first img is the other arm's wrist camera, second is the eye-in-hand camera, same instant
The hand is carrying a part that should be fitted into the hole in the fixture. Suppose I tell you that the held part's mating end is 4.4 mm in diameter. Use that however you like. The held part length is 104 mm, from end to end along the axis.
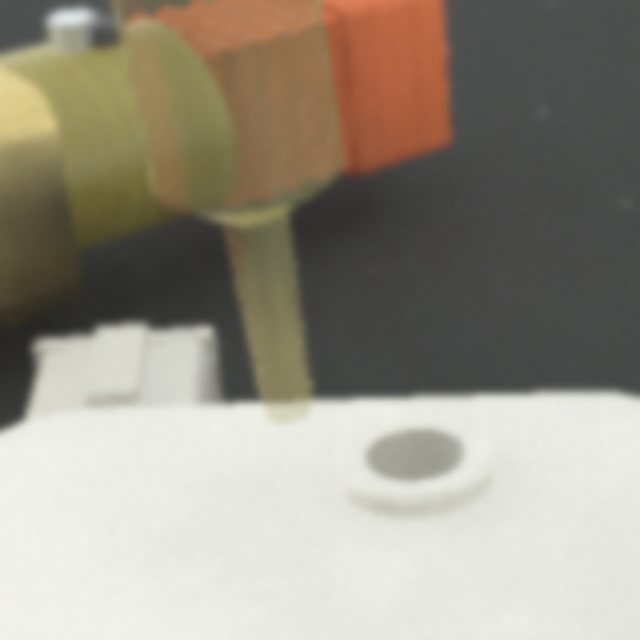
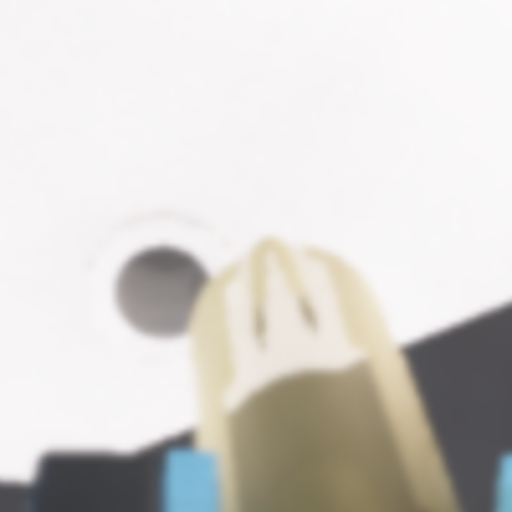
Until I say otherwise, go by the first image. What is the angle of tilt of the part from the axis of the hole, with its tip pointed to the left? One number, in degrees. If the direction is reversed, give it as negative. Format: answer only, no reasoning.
-3
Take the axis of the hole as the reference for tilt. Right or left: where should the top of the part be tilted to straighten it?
right
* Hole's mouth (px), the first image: (415, 454)
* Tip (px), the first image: (289, 411)
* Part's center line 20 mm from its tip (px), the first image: (246, 166)
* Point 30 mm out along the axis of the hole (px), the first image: (388, 77)
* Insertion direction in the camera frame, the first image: [0.04, 0.87, 0.49]
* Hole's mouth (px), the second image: (163, 292)
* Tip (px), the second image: (270, 258)
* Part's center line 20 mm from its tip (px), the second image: (289, 340)
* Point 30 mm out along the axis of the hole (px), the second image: (156, 447)
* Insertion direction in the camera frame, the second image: [0.02, -0.26, 0.97]
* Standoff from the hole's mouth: 4.6 mm
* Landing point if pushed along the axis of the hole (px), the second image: (268, 239)
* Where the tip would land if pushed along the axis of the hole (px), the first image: (294, 463)
